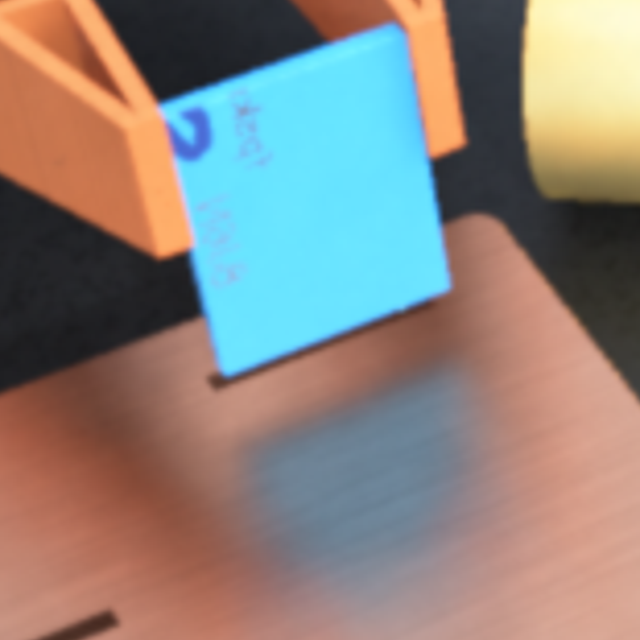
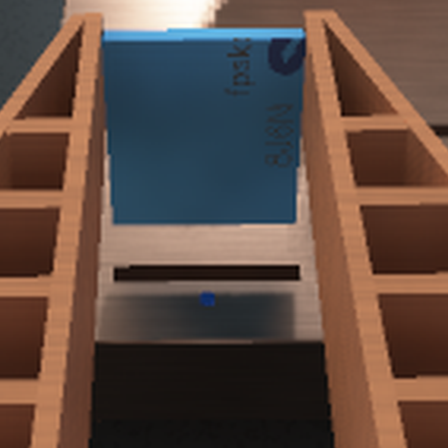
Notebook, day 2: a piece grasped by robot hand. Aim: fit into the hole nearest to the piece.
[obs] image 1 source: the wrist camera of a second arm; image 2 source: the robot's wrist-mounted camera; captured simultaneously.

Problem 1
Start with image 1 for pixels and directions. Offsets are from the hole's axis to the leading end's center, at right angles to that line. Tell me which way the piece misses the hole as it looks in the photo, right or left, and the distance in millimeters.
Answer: Right, 1 millimeter
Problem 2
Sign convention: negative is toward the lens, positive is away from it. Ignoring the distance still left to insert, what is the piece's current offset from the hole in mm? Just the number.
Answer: -4
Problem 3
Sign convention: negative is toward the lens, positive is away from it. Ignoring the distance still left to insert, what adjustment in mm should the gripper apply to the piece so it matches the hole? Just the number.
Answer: 4
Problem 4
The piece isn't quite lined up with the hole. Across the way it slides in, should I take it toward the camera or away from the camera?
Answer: away
